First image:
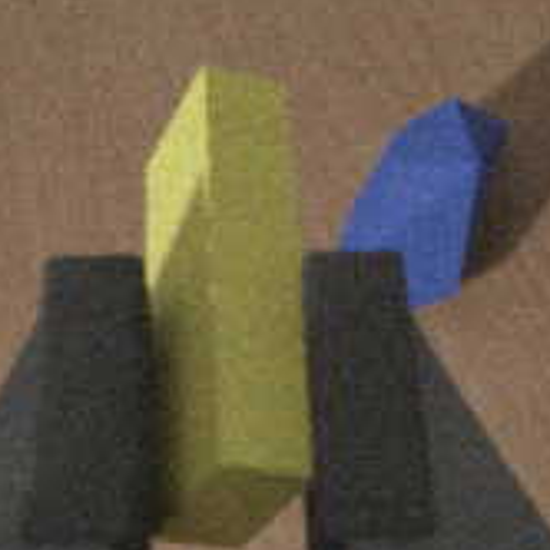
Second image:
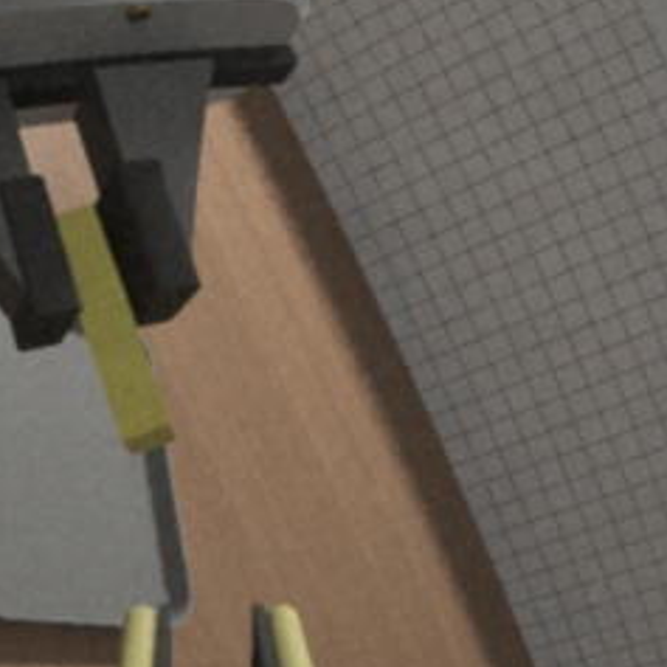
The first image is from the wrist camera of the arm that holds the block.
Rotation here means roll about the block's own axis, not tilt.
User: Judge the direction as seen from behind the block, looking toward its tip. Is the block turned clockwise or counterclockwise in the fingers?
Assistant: clockwise
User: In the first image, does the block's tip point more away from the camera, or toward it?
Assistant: away
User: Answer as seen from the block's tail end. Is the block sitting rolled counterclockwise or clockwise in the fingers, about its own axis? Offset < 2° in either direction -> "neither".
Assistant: clockwise
